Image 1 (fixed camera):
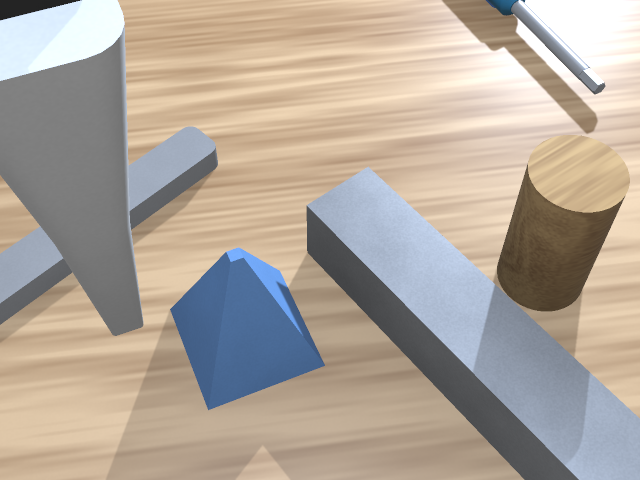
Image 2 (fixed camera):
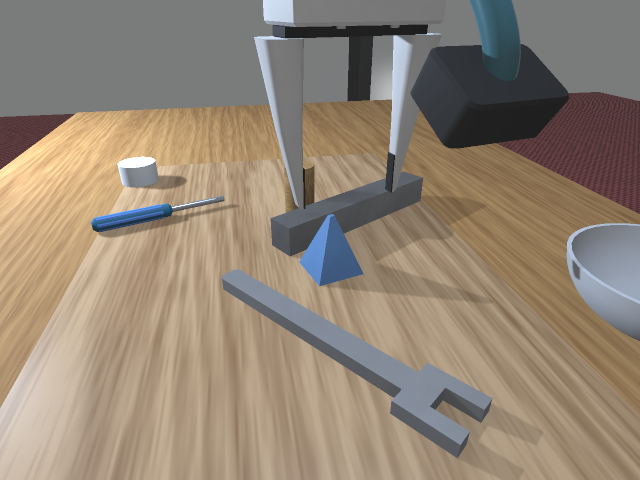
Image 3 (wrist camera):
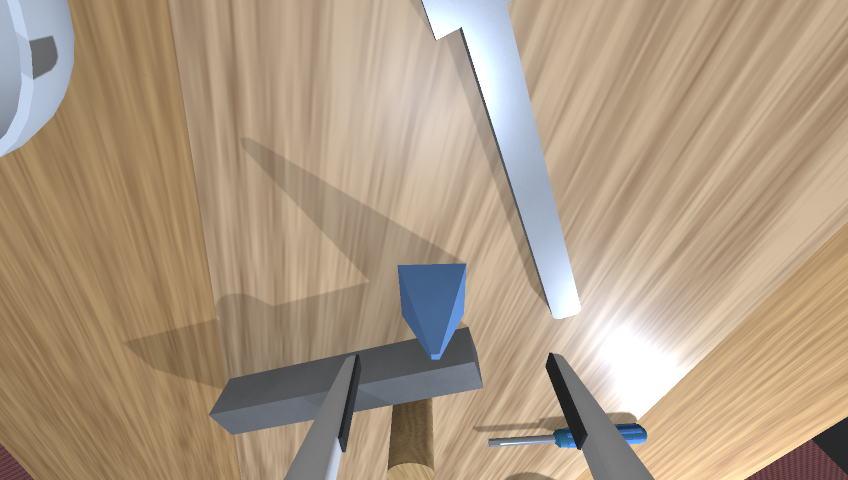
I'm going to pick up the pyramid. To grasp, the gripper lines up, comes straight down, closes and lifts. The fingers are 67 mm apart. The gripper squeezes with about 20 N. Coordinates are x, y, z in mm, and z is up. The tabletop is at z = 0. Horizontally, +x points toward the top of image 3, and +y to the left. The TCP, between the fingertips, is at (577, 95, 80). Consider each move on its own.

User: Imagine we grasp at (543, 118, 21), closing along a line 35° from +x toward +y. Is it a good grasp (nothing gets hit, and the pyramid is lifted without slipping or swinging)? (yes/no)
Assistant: no

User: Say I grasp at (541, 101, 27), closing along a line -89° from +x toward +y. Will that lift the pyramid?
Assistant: Yes.

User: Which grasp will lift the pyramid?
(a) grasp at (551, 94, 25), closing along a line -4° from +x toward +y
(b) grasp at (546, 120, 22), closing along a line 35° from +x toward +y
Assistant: (a)

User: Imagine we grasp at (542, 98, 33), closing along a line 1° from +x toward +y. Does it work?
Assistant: Yes

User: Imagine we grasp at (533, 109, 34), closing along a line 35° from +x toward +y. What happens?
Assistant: It slips out as the fingers close.

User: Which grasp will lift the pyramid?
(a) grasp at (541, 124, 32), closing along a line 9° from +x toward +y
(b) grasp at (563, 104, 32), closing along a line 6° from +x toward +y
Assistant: (b)

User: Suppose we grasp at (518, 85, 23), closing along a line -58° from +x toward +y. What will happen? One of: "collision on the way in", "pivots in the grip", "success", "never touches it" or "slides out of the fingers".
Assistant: collision on the way in

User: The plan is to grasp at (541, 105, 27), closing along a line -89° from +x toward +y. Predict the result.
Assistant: It's held firmly, and lifts cleanly.

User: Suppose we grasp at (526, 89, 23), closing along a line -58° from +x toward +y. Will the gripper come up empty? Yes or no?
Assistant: Yes

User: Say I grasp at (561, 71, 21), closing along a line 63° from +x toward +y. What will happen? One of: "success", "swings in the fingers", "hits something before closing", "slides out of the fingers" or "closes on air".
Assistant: closes on air
